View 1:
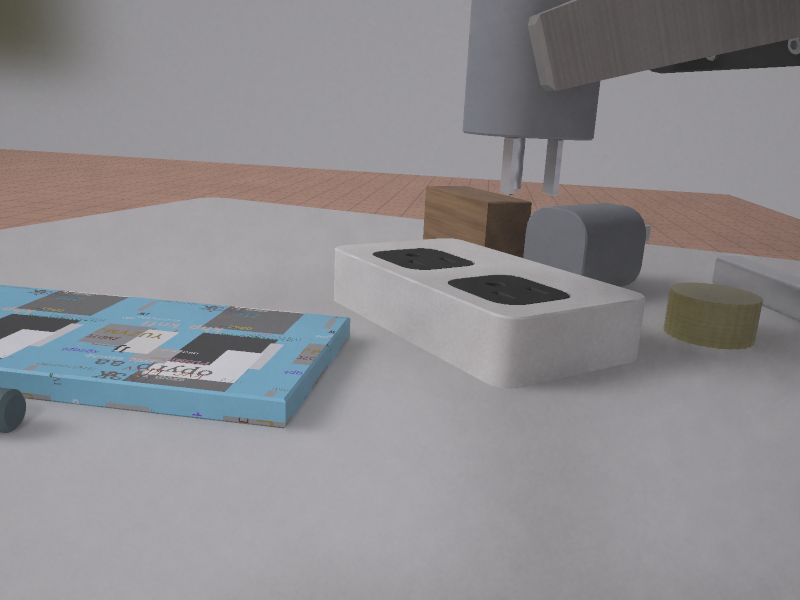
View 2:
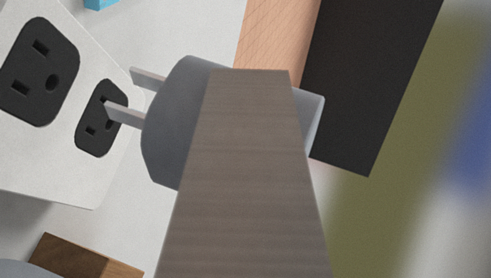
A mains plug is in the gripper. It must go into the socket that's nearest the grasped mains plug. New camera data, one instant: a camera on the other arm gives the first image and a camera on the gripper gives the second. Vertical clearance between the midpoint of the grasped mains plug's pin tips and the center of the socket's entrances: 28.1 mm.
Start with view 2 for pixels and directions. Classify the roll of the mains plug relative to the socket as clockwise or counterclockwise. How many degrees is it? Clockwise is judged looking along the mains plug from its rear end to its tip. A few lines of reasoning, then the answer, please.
Across its tip, its midline runs from [110, 122] to [136, 84]
Matched to the socket, that would run from [113, 126] to [134, 80]
So it's rolled about 19° clockwise
So: 19° clockwise

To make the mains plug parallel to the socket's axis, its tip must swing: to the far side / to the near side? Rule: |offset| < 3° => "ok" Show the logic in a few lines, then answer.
If it were straight, the mains plug would be seen about 63° from end-on
It's seen about 63° from end-on
Its rear end leans 63 - 63 = 0°
So: ok

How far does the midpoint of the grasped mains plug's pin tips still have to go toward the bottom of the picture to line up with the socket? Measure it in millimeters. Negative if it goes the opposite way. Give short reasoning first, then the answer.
Tip at [123, 103], socket at [41, 75]
Gap along the axis ≈ 28.1 mm
Pushed straight in, it lands at [39, 74]
Its miss has a component of 0.4 px toward the top of the picture
Scale that way ≈ 3.42 px/mm
Offset = 0.4 / 3.42 = 0.1 mm
So: 0.1

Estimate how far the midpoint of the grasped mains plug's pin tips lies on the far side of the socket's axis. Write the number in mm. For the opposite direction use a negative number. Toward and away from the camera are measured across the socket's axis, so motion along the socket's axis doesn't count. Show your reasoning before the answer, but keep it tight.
View 2: tip at [123, 103], socket at [41, 75]
View 1: tip at [520, 192], socket at [508, 288]
Let g be the gap along the axis, d the offset away from view 2's camera, and s the offset downward in view 2
s ≈ -0.1 mm
In view 2 it looks 21.7 mm out along the axis: 0.8 g + 0.6 d = 21.7
In view 1 it looks 0.9 mm across the axis (right is positive): -0.81 d + 0.59 s = 0.9
Solving: g = 28.0 mm, d = -1.2 mm
So: -1.2

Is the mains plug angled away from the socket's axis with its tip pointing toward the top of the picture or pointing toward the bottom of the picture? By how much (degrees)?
0°

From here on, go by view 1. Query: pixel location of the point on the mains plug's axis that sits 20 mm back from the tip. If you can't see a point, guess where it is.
[527, 117]

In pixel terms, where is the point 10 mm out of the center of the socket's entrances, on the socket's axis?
[511, 254]

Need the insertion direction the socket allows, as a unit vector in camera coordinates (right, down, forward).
[-0.05, 0.96, 0.27]

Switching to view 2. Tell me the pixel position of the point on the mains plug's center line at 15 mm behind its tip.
[172, 120]

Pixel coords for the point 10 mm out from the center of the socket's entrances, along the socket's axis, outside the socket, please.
[70, 85]

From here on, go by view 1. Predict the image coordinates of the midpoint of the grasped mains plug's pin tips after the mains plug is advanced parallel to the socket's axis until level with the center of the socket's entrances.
[511, 289]

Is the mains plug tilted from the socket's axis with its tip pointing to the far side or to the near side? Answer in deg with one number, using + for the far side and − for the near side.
0

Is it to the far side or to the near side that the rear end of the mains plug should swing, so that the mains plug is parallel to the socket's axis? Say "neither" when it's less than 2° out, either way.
neither
